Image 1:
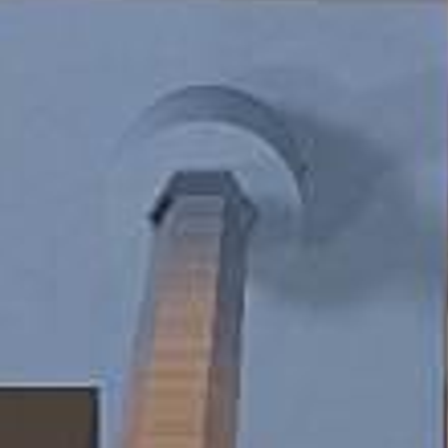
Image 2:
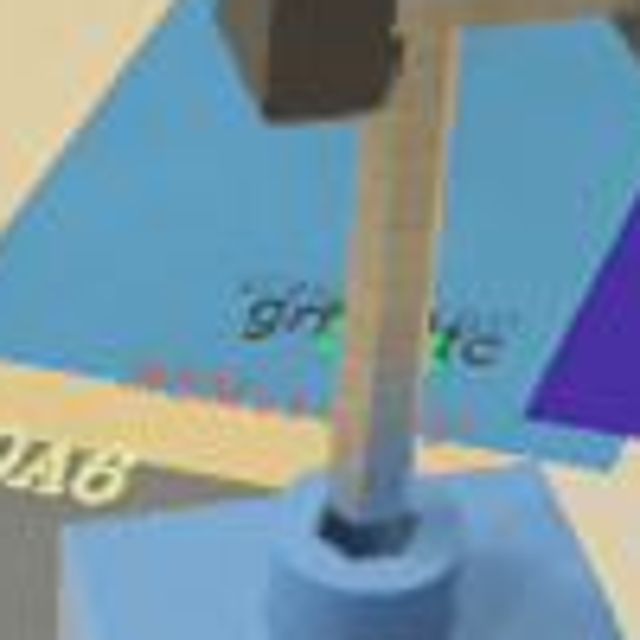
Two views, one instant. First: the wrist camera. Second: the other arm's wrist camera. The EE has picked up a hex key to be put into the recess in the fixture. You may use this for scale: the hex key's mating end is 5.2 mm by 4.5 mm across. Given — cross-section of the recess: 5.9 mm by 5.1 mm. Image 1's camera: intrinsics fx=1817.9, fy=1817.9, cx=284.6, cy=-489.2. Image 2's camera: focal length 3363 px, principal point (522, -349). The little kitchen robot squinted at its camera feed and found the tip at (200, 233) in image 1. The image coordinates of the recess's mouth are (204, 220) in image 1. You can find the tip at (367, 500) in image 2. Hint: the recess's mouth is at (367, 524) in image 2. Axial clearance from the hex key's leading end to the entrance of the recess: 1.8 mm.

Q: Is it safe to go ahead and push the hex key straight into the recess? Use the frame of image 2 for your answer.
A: Yes. It's lined up and straight, so slide it straight in.
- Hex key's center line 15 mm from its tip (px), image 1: (186, 359)
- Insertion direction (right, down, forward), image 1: [0.00, 0.00, 1.00]
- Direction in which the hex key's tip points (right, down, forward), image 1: [0.00, 0.00, 1.00]
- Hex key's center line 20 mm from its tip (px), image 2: (396, 211)
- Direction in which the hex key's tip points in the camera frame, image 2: [-0.10, 0.89, 0.44]
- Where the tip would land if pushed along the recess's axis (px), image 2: (365, 525)
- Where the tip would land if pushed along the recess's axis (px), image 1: (202, 220)
